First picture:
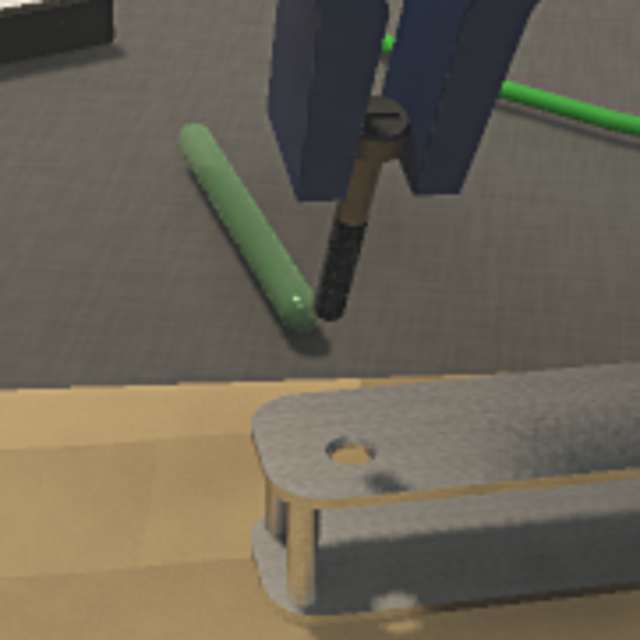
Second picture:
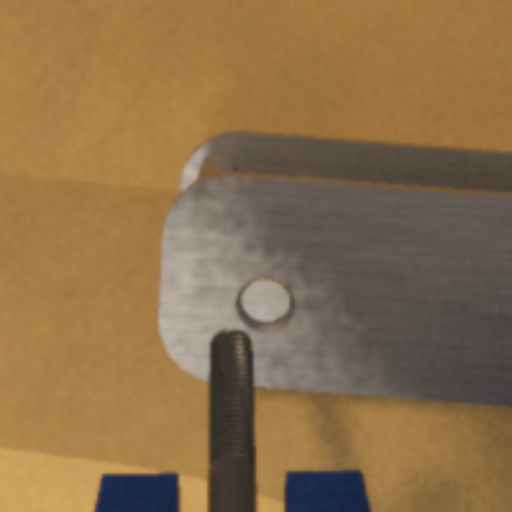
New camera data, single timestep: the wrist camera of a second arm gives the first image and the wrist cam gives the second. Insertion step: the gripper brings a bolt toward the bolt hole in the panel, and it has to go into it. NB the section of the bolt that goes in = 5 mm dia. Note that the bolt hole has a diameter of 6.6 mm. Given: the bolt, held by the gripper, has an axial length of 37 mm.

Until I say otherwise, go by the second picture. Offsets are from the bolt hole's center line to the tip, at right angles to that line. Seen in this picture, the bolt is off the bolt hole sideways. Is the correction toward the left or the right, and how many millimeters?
Toward the right, 3.7 mm

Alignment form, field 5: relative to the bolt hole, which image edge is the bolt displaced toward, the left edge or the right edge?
Left edge

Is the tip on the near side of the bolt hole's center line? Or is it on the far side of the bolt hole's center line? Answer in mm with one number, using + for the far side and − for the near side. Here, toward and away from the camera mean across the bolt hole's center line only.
-4.3

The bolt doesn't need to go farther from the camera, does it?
Yes, it does.

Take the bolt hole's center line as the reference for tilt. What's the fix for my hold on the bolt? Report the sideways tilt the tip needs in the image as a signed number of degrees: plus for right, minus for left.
5°

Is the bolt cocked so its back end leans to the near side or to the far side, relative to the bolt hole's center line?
Far side

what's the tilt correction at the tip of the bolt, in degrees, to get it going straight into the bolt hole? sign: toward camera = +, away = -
-17°
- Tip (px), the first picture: (328, 310)
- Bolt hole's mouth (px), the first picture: (351, 450)
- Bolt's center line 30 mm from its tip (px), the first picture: (366, 154)
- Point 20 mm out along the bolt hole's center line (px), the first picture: (357, 338)
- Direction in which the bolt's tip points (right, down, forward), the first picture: [-0.12, 0.58, 0.81]
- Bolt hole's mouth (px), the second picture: (265, 304)
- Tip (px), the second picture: (231, 343)
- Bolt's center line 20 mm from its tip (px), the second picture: (232, 477)
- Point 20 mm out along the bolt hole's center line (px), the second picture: (260, 370)
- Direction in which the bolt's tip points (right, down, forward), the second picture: [-0.03, -0.58, 0.81]
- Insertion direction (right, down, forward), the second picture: [0.03, -0.32, 0.95]
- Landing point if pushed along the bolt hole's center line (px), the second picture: (241, 272)
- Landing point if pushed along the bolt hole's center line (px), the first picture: (323, 437)
